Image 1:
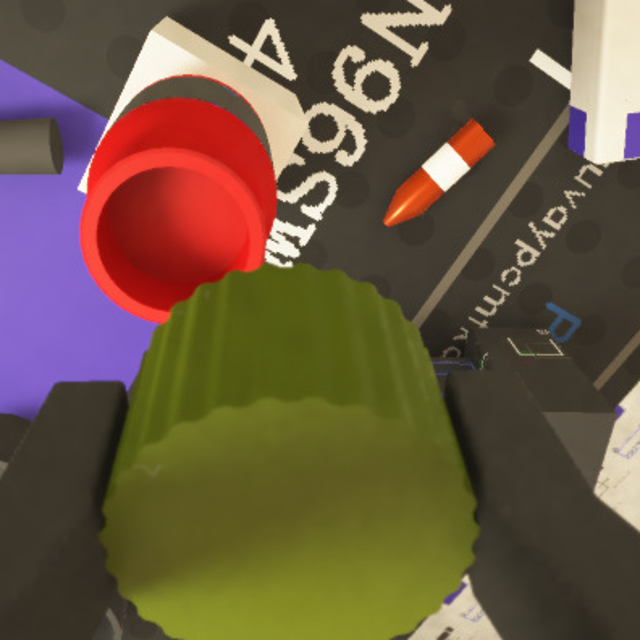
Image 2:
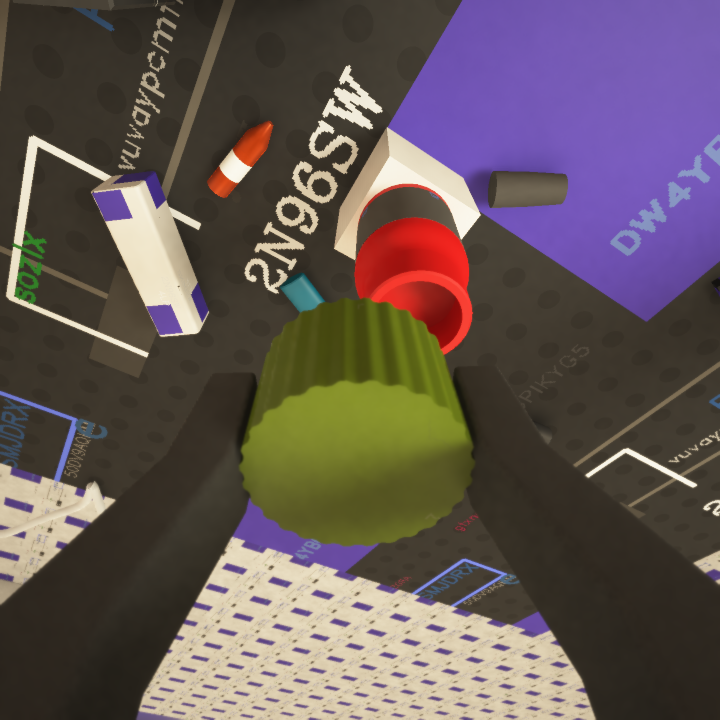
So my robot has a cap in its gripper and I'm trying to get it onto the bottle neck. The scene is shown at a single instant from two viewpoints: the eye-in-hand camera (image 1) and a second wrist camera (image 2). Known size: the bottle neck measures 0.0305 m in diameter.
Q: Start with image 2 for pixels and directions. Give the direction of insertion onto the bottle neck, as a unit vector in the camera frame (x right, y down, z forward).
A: [0.02, -0.62, 0.78]

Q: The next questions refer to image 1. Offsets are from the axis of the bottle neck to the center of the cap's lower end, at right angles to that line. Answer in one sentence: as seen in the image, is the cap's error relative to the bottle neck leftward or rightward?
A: Its error is rightward.

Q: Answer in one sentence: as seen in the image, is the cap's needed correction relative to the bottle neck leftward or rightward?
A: Its needed correction is leftward.

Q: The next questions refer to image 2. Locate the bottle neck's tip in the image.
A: (417, 320)

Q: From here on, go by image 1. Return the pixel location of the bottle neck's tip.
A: (173, 242)

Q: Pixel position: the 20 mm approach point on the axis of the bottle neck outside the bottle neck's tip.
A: (163, 290)

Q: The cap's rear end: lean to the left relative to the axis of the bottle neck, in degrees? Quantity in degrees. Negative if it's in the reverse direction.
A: 2

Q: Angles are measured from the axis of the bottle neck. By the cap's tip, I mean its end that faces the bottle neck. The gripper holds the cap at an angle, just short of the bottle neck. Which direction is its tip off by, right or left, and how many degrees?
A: Right, 2 degrees

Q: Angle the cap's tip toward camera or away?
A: away

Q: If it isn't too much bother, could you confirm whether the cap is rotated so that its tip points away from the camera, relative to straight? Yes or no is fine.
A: No

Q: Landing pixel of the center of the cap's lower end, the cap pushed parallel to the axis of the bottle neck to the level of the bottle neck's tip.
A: (273, 288)

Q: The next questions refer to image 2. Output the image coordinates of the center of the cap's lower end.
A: (355, 379)

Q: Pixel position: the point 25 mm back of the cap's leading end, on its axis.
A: (357, 468)

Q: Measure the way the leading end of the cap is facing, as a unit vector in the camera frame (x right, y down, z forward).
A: [-0.02, -0.55, 0.83]

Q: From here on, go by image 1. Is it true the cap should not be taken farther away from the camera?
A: Yes

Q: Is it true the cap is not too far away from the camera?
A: No

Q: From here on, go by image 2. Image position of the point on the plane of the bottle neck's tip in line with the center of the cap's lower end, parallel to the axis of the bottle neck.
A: (359, 292)

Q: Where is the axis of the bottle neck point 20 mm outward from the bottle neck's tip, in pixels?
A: (423, 366)

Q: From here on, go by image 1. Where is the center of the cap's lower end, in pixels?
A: (286, 394)

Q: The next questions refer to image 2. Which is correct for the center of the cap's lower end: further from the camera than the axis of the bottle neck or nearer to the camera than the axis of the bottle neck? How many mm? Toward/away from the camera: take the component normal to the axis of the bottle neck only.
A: nearer, 10.0 mm
